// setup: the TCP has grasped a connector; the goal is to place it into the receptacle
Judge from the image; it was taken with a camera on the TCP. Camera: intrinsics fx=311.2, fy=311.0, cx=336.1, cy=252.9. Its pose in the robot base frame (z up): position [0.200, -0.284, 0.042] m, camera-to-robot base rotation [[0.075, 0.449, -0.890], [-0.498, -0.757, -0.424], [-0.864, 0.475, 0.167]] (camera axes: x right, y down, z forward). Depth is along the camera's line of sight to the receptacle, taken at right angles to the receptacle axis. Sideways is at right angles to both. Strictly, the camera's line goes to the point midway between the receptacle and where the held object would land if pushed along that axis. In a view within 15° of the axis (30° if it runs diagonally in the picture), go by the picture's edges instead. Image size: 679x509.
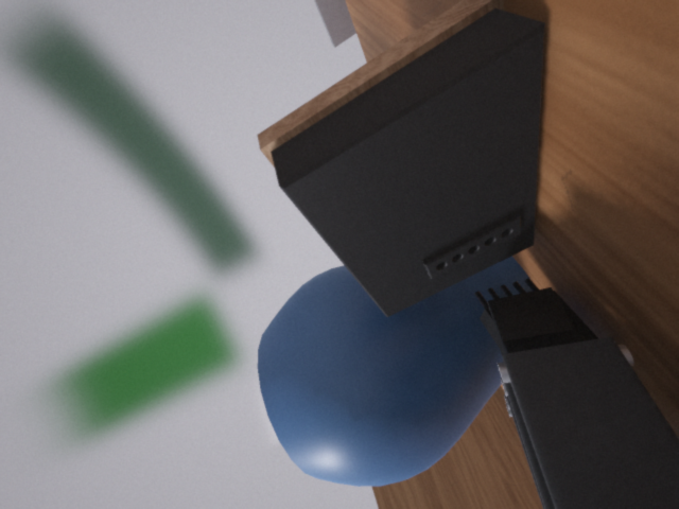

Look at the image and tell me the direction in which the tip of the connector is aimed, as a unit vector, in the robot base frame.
[-0.93, 0.38, 0.00]
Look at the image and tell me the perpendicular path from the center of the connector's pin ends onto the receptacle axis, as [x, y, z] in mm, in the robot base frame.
[11.4, 28.1, 7.2]
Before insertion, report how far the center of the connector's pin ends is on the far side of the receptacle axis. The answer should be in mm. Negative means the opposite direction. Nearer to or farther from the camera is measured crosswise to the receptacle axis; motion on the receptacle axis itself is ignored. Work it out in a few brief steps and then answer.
Tip at (502, 286), receptacle at (473, 249)
Gap along the axis ≈ 0.1 mm
Pushed straight in, it lands at (502, 285)
Its miss has a component of 45.5 px to the far side
Scale that way ≈ 1.46 px/mm
Offset = 45.5 / 1.46 = 31.2 mm
Answer: 31.2
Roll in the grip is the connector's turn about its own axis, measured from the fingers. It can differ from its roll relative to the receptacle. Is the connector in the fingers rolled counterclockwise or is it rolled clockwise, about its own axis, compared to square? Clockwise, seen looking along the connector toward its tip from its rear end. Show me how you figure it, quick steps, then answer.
Across its tip, its midline runs from (474, 293) to (529, 279)
Square in the fingers, that would run from (473, 300) to (532, 271)
So it's rolled about 25° clockwise
Answer: clockwise
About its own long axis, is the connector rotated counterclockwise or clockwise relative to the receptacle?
clockwise
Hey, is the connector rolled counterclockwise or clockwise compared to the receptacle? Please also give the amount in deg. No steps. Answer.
clockwise, 25°
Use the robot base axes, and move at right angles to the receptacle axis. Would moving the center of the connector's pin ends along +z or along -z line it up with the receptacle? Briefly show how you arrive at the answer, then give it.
Move right ≈ 0.0 mm, along [0.09, 0.22, -0.97]
Move to the far side ≈ -31.2 mm, along [-0.37, -0.90, -0.23]
z: 0.0 × -0.97 + -31.2 × -0.23 = 7.2 mm
Answer: +z
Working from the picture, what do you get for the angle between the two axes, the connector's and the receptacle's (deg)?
0°
